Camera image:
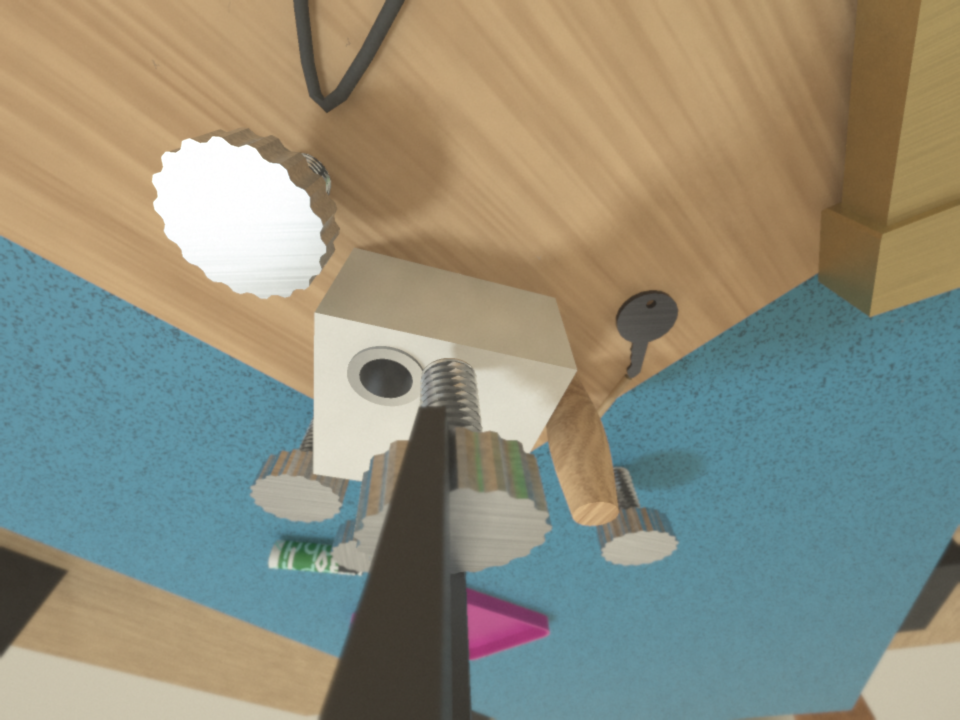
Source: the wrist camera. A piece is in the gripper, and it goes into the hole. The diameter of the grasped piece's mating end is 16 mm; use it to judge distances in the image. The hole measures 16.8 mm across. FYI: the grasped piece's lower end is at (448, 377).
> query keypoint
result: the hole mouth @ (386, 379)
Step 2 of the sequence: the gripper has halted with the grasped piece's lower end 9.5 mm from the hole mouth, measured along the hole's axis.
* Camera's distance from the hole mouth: 12.6 cm
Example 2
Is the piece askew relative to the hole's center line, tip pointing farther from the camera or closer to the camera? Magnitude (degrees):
Closer, 2 degrees
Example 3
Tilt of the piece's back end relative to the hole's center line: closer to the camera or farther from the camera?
Farther
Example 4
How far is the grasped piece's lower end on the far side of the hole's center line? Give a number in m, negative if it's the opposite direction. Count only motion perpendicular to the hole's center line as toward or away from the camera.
-0.0140
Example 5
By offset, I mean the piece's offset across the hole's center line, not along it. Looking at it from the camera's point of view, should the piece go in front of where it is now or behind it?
behind
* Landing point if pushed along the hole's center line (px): (450, 356)
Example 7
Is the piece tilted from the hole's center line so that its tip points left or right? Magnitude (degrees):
Left, 5 degrees
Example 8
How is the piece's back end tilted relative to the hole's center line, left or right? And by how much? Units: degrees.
Right, 5 degrees
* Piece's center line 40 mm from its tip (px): (453, 513)
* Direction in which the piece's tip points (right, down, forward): [-0.09, -0.68, 0.73]
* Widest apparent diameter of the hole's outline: 54 px
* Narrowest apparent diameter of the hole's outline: 38 px
